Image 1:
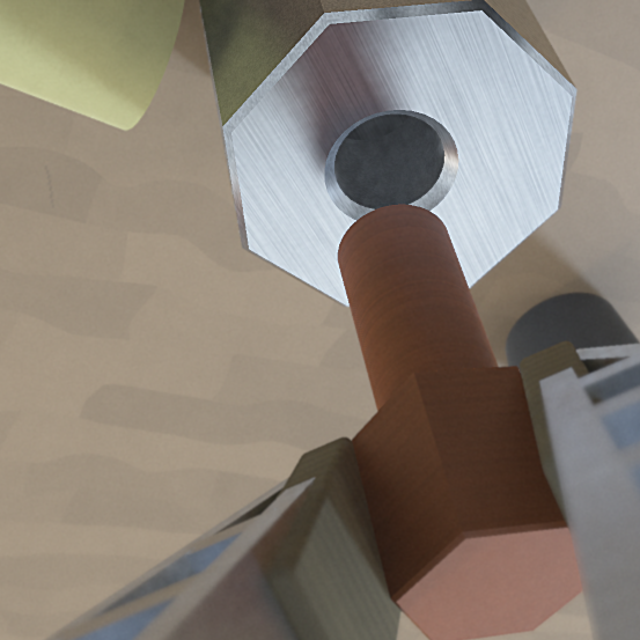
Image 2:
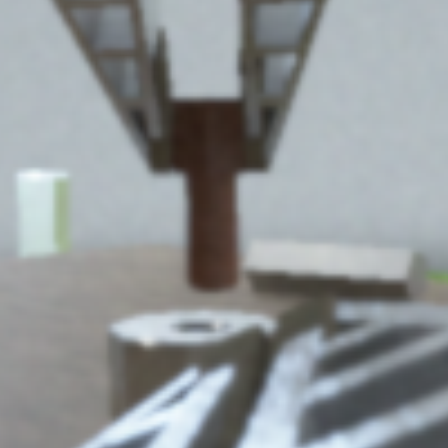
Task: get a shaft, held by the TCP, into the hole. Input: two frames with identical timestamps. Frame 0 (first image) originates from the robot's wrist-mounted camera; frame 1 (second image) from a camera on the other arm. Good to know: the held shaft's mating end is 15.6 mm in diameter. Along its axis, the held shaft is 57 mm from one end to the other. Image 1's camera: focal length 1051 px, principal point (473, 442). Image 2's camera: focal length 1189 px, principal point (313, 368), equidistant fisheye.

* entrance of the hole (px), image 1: (392, 170)
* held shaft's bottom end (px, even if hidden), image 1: (391, 243)
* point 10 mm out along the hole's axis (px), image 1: (407, 214)
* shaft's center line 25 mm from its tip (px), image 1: (433, 372)
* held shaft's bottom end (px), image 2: (213, 289)
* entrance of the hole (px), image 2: (200, 326)
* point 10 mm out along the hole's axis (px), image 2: (199, 293)
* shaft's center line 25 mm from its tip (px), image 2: (211, 205)
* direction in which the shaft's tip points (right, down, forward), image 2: [0.00, 0.98, 0.21]
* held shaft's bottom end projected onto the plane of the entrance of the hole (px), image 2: (213, 324)
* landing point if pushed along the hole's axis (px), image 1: (376, 195)
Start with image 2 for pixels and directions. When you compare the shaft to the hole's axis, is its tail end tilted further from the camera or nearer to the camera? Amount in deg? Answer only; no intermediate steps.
0°
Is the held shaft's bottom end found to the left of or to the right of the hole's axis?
right
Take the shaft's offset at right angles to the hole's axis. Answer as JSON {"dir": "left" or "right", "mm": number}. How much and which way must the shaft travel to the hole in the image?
{"dir": "left", "mm": 4.0}
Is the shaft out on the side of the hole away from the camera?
Yes
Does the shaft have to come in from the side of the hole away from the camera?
Yes
